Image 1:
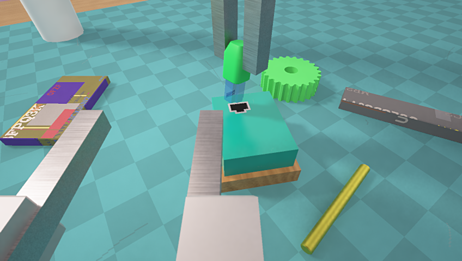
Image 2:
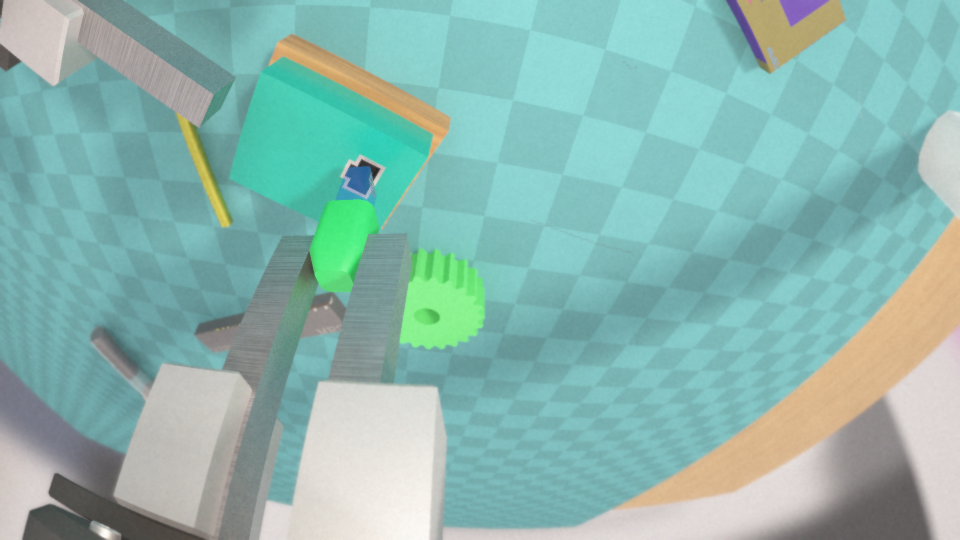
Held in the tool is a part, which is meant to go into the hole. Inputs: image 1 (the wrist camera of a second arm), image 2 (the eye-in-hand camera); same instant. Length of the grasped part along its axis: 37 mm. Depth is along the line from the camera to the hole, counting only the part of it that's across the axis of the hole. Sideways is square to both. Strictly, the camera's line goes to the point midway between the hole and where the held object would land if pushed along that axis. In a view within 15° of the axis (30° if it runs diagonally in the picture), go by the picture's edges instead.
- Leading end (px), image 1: [233, 98]
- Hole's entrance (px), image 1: [239, 106]
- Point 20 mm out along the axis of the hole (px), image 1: [239, 81]
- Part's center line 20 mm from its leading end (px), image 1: [236, 70]
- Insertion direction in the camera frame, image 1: [0.01, 0.71, 0.71]
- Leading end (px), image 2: [363, 181]
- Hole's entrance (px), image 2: [363, 177]
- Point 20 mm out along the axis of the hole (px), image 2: [347, 215]
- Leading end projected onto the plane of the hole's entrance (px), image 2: [368, 169]
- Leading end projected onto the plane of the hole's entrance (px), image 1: [233, 107]
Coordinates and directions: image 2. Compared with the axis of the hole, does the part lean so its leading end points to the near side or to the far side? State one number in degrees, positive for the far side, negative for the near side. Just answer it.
-7
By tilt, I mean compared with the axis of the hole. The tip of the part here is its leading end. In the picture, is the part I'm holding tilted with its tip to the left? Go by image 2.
Yes
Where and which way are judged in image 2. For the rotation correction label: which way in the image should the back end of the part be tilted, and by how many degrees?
Left, 4°
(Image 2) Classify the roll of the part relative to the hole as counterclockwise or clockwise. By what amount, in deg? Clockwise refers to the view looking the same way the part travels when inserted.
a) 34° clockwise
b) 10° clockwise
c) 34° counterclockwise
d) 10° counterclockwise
c
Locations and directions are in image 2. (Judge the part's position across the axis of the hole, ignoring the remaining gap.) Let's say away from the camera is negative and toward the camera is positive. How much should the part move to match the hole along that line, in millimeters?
-3.7 mm
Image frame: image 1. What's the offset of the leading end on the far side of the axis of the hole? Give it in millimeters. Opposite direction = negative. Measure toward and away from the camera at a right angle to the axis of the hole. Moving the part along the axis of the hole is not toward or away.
-0.7
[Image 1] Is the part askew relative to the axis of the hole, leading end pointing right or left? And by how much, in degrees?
Left, 5°
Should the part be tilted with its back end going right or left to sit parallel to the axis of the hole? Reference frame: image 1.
Left
